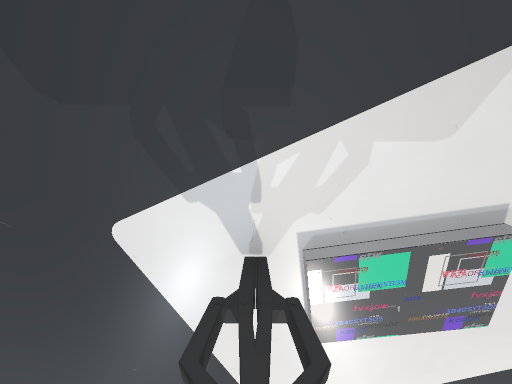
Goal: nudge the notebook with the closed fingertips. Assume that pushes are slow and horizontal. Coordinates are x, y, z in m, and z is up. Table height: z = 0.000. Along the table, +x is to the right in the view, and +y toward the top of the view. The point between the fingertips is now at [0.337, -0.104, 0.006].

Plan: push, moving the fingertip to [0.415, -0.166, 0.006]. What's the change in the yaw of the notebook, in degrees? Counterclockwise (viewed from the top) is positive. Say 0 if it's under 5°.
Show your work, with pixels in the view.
The push goes from [255, 262] to [344, 317].
In the view, it goes mostly right.
The center of mass is at [399, 289].
The push's line passes below the center of mass.
Pushing right, below the center of mass, turns it counterclockwise.
Answer: 21

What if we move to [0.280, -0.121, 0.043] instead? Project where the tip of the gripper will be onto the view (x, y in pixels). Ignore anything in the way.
[164, 325]

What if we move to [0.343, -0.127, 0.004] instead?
[262, 282]

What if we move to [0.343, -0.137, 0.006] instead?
[262, 294]
